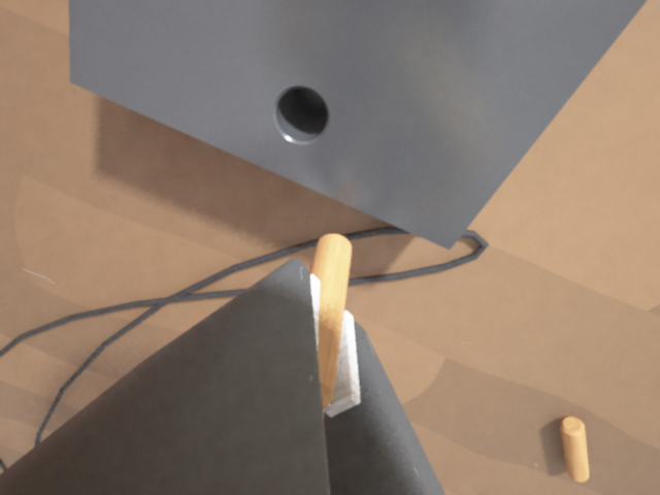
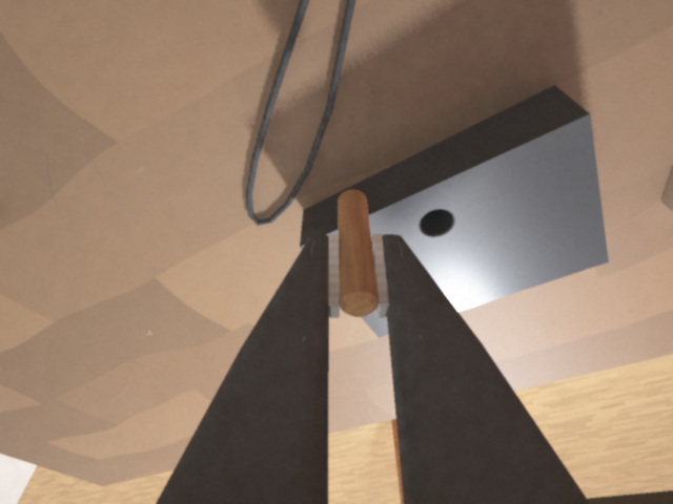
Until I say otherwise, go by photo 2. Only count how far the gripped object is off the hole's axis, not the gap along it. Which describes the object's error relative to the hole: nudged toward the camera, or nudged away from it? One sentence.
It's nudged toward the camera.

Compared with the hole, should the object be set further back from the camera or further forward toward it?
Further back

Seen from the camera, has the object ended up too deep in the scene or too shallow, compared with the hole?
Too shallow

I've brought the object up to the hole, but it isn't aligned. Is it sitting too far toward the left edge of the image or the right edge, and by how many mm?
The left edge, 22.2 mm

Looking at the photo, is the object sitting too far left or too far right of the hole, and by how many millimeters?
Too far left, 22.2 mm
